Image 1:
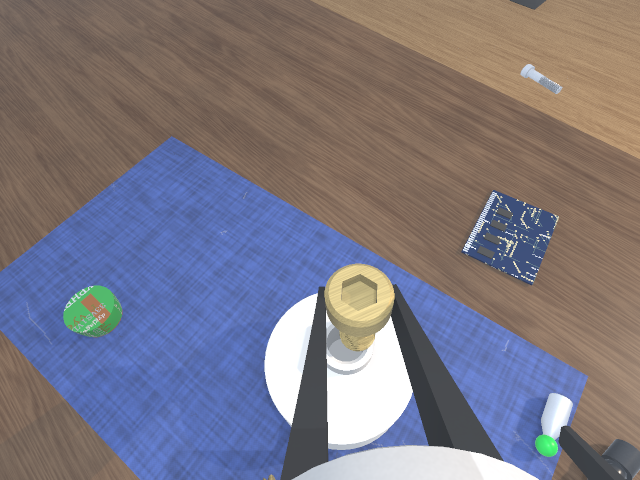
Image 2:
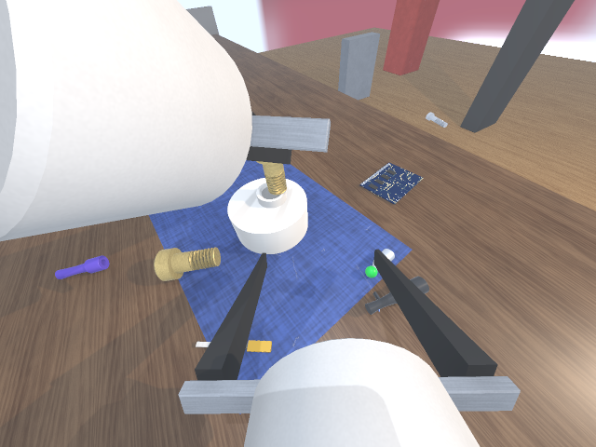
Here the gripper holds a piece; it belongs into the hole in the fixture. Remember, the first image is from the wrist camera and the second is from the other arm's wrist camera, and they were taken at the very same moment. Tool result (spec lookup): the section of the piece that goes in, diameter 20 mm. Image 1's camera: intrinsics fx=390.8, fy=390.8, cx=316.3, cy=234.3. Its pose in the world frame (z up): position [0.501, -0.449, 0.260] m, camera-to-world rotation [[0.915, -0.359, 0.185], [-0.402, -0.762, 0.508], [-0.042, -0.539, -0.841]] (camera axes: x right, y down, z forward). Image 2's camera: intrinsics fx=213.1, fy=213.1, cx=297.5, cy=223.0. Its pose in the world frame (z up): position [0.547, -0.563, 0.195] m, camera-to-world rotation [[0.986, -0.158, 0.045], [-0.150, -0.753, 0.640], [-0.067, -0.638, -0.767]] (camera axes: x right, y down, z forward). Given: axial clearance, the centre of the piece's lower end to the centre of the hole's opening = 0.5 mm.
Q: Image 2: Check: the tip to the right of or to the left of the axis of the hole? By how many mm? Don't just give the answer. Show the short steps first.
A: Tip at (277, 189), hole at (271, 191)
Gap along the axis ≈ 0.5 mm
Pushed straight in, it lands at (277, 189)
Its miss has a component of 7.0 px to the right
Scale that way ≈ 0.95 px/mm
Offset = 7.0 / 0.95 = 7.4 mm
Answer: 7.4 mm right
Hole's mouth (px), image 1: (345, 341)
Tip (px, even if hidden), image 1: (357, 334)
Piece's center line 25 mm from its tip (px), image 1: (358, 317)
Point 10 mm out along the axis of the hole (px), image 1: (346, 335)
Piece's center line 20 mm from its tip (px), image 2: (274, 173)
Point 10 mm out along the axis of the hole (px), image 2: (269, 183)
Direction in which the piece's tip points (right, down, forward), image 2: [0.09, 0.66, 0.75]
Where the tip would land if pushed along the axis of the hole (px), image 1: (357, 334)
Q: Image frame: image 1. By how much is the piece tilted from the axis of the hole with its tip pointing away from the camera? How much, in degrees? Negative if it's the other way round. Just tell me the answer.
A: -1
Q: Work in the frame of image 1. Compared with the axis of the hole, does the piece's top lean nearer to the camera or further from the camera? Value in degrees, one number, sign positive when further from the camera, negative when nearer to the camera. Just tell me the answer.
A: 1
